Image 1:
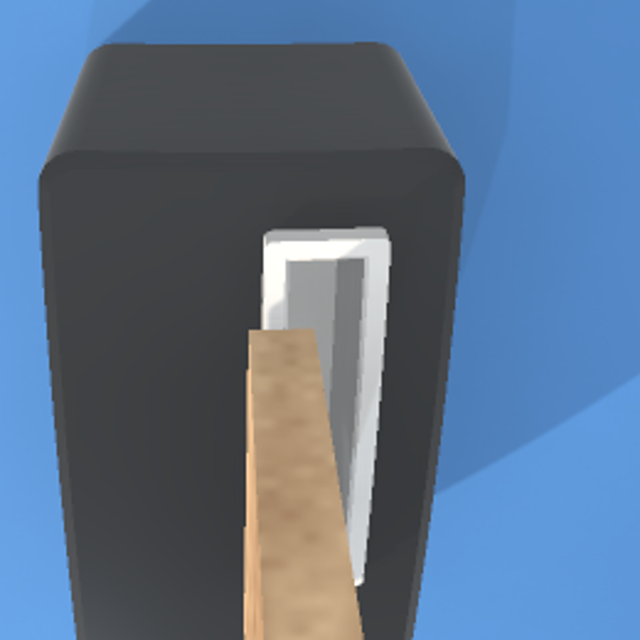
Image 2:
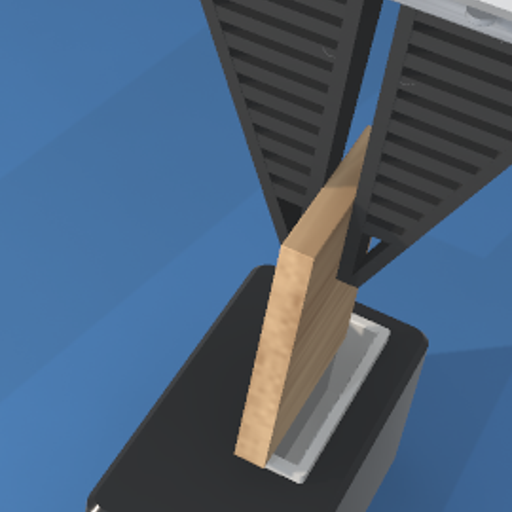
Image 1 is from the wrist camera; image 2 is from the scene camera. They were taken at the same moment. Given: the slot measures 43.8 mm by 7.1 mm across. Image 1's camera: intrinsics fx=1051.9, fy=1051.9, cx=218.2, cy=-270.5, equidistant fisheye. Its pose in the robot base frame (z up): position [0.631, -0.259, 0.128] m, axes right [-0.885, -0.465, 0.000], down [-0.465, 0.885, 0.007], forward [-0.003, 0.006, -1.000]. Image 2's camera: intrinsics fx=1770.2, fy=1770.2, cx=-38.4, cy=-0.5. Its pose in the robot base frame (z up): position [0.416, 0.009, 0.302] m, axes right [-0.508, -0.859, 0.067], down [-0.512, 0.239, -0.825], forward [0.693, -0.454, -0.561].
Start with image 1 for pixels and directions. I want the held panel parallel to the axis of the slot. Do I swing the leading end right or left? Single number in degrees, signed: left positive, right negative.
0.0
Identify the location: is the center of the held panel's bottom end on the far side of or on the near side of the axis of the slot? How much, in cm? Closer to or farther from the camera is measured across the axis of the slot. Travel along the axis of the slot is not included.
0.60 cm to the far side
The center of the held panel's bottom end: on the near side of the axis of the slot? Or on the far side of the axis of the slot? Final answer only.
far side
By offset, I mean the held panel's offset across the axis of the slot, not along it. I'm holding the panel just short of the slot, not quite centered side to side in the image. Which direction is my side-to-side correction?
Rightward.
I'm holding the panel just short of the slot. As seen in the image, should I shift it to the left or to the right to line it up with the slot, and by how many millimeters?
To the right, 4.9 mm
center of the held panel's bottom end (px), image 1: [276, 488]
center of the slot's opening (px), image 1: [319, 437]
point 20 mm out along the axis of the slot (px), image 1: [337, 568]
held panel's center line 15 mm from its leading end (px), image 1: [283, 586]
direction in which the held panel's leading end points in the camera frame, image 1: [0.00, -0.01, 1.00]
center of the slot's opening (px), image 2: [322, 387]
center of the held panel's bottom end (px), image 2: [291, 394]
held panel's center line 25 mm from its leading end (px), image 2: [313, 304]
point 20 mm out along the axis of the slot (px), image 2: [340, 316]
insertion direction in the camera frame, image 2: [-0.07, 0.83, 0.56]
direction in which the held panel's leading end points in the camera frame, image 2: [-0.07, 0.83, 0.56]
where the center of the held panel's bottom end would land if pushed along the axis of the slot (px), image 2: [291, 397]
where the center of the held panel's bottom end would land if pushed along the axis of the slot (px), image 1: [275, 482]
